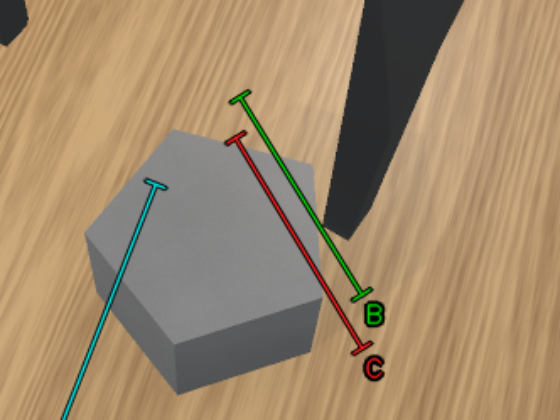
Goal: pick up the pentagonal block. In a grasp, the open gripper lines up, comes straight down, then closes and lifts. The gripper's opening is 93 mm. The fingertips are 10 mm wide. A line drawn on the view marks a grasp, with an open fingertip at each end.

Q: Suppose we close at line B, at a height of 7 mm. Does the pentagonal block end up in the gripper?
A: No
